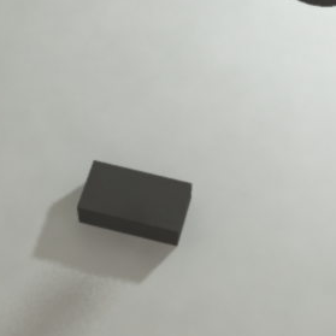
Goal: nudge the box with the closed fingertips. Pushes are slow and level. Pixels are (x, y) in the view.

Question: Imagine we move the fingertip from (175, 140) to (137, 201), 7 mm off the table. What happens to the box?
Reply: It slides along with almost no turn.
